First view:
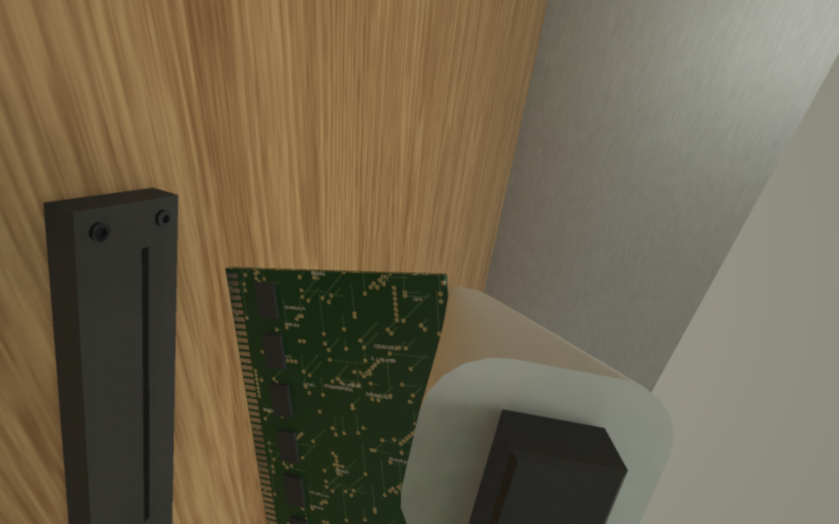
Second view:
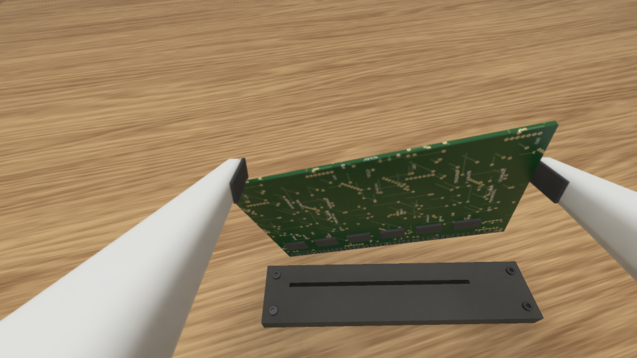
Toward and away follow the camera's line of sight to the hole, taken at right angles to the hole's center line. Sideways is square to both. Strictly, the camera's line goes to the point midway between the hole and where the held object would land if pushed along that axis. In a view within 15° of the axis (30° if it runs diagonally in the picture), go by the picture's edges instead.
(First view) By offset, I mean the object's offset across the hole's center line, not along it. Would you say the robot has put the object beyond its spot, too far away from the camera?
Yes
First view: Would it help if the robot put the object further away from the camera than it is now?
No
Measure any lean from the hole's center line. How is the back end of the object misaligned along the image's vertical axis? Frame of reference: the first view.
Tilted up
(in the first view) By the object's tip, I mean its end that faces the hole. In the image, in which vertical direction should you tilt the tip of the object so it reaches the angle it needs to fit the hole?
Up
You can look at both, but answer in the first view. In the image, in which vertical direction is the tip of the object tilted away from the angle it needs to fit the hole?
Down
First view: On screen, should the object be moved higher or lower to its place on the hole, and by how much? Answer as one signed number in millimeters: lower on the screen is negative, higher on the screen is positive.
-4.3 mm
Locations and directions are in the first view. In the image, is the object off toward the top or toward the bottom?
Top
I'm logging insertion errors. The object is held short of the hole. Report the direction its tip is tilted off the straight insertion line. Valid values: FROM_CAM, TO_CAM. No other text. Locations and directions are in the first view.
FROM_CAM
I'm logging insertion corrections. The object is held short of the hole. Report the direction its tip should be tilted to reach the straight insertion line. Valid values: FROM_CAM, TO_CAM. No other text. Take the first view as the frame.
TO_CAM
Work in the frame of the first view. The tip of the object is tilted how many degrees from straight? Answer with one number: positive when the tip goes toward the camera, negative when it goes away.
-14°
